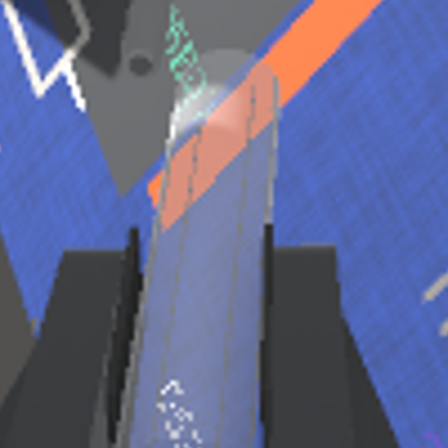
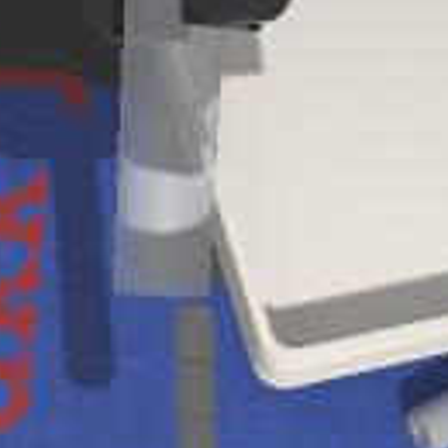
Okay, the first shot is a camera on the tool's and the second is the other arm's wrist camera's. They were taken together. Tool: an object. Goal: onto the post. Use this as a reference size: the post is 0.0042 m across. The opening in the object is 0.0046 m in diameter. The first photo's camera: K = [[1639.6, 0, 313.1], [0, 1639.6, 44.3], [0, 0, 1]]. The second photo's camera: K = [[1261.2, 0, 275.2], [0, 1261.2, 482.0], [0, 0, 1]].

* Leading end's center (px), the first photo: (229, 90)
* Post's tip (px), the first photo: (140, 65)
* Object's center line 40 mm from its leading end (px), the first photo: (190, 401)
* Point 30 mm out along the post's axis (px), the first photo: (105, 259)
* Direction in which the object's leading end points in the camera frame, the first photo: [0.02, -0.52, 0.85]
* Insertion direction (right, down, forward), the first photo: [-0.01, -0.46, 0.89]
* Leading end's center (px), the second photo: (160, 294)
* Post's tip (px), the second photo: (194, 305)
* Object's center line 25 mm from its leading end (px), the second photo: (173, 26)
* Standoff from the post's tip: 0.5 mm
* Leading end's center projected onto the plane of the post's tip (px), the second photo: (160, 299)
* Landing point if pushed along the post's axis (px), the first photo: (229, 87)

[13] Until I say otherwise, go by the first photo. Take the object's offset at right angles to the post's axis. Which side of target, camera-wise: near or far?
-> Far.

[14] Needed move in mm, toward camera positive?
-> 1.1 mm

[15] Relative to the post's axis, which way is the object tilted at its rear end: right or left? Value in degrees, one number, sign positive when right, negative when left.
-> -1

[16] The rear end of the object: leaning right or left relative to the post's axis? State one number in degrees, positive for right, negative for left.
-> -1

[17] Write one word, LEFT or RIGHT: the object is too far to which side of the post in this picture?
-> RIGHT

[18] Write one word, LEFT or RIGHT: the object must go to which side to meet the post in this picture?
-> LEFT

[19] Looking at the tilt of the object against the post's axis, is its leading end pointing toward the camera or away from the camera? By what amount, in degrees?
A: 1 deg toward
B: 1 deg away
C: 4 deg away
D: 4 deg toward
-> D

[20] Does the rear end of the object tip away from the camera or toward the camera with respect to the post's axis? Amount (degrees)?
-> Away, 4 deg

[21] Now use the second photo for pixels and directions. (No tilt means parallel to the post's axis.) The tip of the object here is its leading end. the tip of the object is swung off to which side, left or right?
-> left
